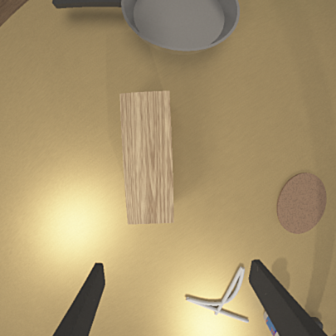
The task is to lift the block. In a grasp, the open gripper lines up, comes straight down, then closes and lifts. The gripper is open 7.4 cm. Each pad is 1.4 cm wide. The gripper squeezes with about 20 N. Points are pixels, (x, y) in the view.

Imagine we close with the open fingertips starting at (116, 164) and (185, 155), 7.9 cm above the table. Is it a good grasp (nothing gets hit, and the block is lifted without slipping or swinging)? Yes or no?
No
